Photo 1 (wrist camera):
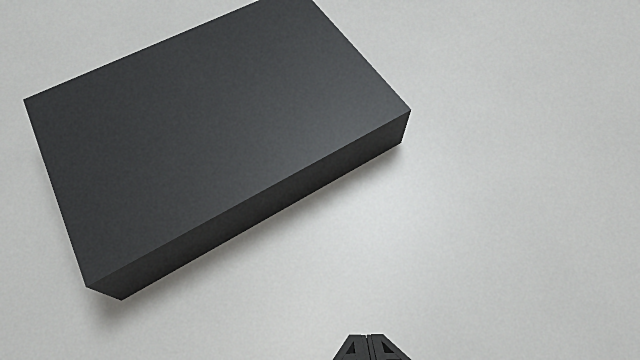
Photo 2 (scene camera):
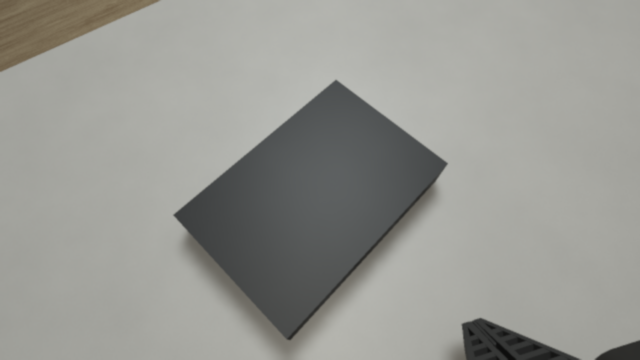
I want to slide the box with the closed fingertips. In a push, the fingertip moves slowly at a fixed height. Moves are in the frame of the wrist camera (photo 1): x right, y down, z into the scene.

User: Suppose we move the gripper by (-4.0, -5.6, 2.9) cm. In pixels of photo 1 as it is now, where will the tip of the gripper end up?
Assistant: (239, 154)

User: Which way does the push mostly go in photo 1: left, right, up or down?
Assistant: up

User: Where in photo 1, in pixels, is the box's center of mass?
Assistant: (220, 122)

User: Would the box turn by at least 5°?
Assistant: No
